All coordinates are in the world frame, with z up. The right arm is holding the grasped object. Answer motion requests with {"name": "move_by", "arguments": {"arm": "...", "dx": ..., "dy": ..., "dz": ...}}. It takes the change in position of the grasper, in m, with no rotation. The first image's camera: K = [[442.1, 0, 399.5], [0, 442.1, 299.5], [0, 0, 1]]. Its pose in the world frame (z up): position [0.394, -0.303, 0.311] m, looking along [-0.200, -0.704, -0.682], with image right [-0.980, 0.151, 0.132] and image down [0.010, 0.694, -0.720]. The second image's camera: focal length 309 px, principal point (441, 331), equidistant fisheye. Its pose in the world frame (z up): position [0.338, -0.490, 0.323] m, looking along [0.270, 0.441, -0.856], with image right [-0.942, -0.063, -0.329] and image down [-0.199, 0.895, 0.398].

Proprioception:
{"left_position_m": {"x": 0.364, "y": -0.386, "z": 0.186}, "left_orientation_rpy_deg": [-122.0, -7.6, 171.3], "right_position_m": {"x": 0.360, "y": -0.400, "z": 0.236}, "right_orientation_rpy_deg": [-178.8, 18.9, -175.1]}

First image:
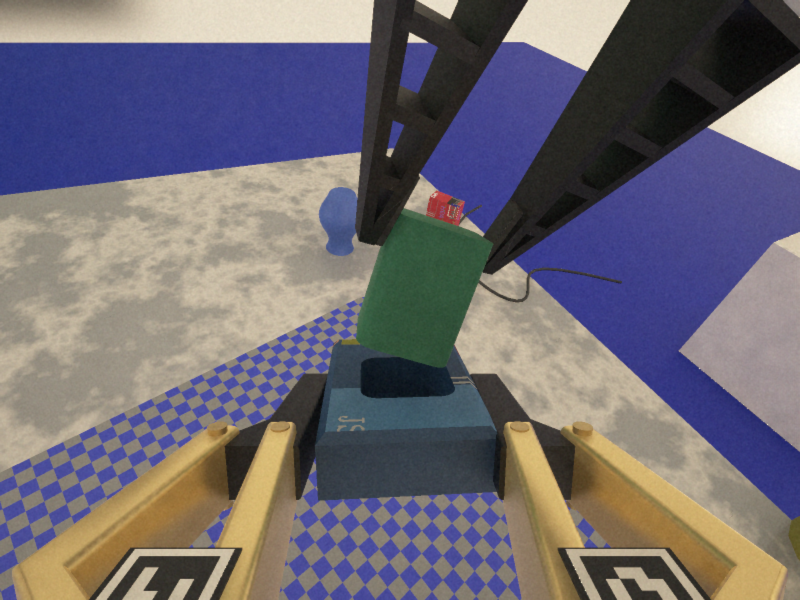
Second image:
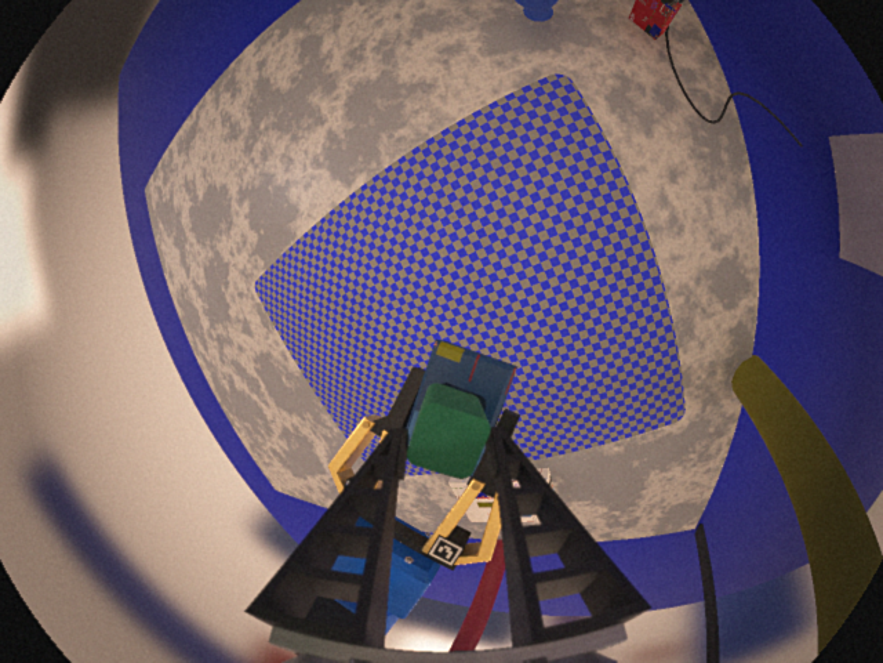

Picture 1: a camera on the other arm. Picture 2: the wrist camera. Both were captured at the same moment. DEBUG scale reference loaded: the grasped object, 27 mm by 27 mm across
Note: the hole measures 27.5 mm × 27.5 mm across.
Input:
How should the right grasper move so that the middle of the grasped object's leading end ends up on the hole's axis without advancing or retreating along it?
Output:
{"name": "move_by", "arguments": {"arm": "right", "dx": -0.002, "dy": 0.001, "dz": 0.001}}
